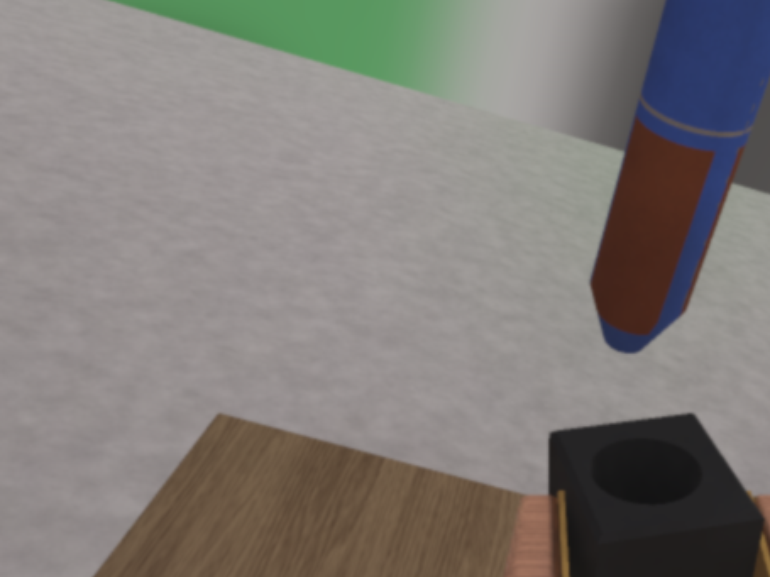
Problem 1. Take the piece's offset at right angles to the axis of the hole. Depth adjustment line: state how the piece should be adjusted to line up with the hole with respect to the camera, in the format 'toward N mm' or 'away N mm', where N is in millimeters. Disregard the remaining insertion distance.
toward 5.9 mm
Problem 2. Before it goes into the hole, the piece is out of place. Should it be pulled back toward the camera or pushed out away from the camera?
Pulled back
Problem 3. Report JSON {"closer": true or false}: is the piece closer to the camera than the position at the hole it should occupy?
{"closer": false}
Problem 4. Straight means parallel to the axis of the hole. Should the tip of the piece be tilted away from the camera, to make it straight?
No
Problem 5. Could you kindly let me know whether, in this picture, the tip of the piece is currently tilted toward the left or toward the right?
The tip is tilted toward the left.
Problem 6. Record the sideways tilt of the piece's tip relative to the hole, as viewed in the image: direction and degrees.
Left, 12°
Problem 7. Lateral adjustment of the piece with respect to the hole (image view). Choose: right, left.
Right
